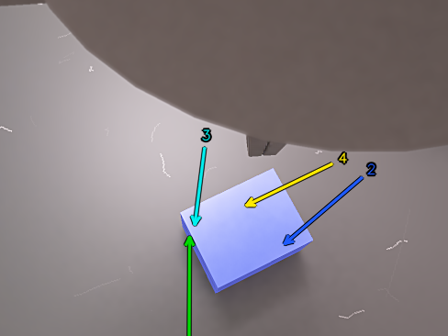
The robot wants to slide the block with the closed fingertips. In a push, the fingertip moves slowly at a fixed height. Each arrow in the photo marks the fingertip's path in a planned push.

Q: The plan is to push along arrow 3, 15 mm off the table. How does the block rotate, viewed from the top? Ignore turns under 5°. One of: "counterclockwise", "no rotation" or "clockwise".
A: counterclockwise
